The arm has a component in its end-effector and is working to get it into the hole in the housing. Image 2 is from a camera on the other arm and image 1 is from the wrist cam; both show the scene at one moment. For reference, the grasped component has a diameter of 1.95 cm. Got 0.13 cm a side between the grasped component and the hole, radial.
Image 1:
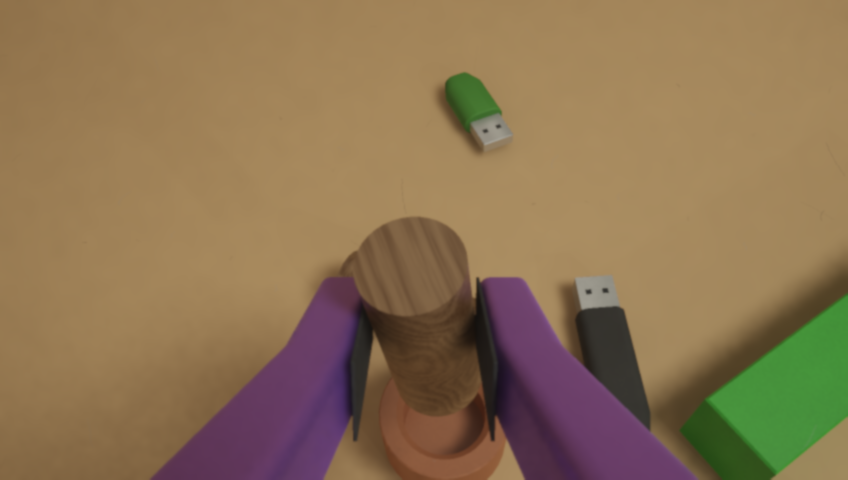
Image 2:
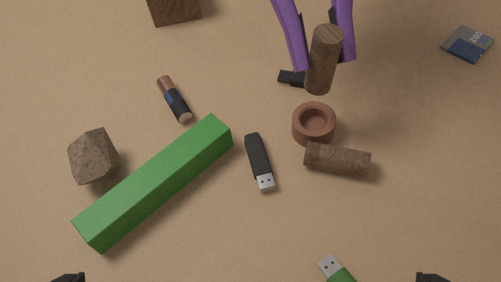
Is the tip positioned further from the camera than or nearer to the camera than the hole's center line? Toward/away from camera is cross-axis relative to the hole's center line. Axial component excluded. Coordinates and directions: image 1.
Nearer
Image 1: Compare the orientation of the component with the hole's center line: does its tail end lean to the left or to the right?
Left
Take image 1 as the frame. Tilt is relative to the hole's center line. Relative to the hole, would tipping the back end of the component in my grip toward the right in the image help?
Yes
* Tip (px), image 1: (438, 374)
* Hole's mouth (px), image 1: (444, 411)
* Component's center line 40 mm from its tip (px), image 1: (415, 286)
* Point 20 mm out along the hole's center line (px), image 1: (443, 382)
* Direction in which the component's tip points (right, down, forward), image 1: [0.12, 0.55, 0.83]
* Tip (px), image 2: (317, 85)
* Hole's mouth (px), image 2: (314, 118)
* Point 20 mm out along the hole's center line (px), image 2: (315, 102)
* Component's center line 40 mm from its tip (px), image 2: (326, 43)
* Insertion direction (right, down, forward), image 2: [0.07, 0.55, 0.83]
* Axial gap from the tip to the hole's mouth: 34.1 mm
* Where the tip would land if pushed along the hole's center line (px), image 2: (314, 114)
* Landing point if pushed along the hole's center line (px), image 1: (439, 425)
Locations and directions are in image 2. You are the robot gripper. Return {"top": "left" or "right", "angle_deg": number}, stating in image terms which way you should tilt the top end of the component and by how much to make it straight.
{"top": "left", "angle_deg": 4.7}
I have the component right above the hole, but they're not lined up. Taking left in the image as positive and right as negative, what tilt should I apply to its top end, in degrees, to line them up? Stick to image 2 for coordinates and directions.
4.7°
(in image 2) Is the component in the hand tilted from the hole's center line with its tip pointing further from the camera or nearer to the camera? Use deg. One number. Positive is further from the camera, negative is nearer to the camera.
-2.1
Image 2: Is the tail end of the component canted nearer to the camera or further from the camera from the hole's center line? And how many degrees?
Further, 2.1 deg
